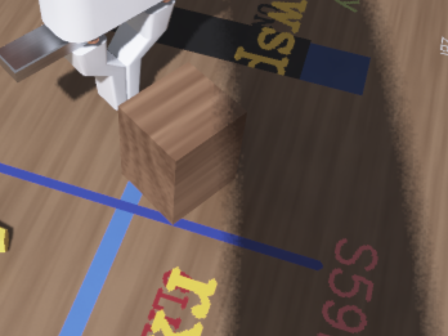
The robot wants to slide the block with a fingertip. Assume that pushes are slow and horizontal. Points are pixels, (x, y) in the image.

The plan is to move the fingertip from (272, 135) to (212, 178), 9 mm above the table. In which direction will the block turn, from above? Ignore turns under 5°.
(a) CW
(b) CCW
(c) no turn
a
